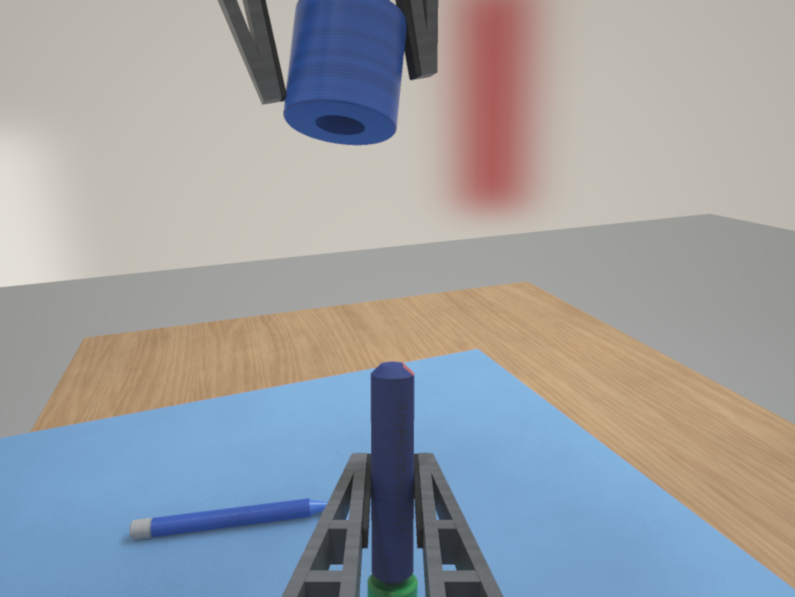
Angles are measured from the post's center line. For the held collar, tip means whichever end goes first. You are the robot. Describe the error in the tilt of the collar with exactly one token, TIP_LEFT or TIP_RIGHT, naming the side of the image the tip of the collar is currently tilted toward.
TIP_LEFT

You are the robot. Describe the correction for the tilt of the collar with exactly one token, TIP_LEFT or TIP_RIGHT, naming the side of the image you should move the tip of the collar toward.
TIP_RIGHT

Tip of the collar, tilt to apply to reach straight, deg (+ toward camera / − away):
-11°

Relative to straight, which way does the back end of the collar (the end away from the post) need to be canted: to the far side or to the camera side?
Camera side

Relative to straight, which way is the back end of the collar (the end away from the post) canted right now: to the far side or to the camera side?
Far side

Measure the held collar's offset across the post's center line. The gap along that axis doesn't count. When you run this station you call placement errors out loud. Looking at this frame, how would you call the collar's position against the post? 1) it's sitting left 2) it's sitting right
1

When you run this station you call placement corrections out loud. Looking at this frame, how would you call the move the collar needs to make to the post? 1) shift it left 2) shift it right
2

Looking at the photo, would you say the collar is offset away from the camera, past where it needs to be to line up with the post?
No

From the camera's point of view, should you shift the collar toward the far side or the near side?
The far side
